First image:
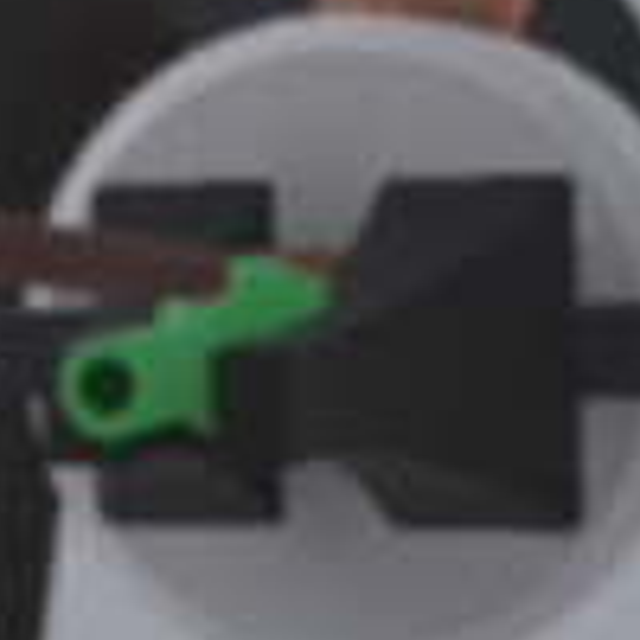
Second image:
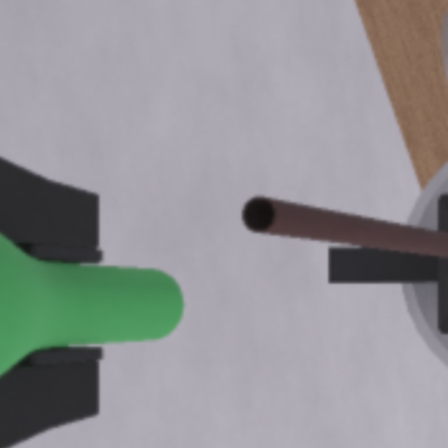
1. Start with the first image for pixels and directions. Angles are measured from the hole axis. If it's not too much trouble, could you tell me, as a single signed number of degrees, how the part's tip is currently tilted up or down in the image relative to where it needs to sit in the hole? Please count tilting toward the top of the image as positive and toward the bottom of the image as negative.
-4°
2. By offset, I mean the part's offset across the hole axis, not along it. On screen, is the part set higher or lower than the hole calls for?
higher
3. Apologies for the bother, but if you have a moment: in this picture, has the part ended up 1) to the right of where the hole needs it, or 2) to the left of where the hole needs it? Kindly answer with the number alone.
1
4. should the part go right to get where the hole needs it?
no
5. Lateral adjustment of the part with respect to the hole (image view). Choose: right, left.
Left
